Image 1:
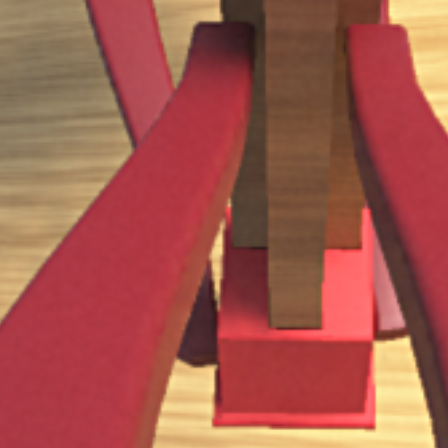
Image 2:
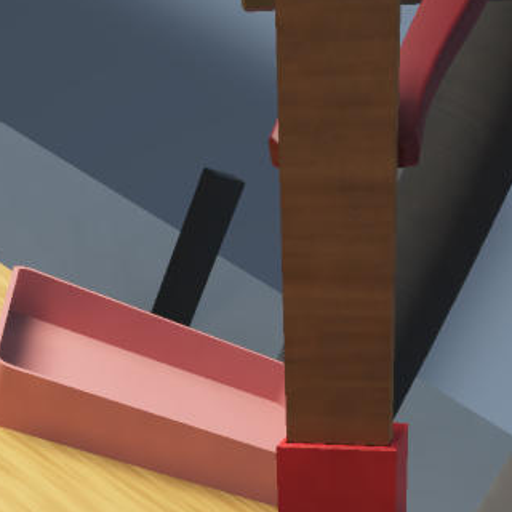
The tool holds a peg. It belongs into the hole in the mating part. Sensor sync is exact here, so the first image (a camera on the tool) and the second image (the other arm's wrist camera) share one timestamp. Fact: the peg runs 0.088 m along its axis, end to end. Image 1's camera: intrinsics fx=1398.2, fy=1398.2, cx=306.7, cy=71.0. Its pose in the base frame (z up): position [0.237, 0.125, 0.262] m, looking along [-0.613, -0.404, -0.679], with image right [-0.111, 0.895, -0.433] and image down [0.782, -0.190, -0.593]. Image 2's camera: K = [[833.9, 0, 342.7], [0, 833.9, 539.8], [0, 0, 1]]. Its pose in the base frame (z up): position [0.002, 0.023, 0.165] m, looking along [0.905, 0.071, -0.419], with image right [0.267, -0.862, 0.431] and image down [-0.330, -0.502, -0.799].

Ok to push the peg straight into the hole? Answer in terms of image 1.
Yes. It's lined up and straight, so guide it straight in.
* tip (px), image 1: (296, 269)
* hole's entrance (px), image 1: (296, 270)
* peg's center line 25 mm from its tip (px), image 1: (298, 164)
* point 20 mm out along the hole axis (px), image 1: (297, 188)
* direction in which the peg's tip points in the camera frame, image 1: [-0.01, 0.62, 0.78]
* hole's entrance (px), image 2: (345, 432)
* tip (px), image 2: (345, 432)
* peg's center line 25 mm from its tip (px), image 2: (345, 285)
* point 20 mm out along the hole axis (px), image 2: (345, 317)
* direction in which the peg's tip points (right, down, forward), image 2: [0.00, 0.94, 0.35]
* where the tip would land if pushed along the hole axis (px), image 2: (345, 432)
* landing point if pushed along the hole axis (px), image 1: (296, 270)
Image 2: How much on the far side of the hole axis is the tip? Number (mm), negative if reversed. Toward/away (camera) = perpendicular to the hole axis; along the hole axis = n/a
0.0
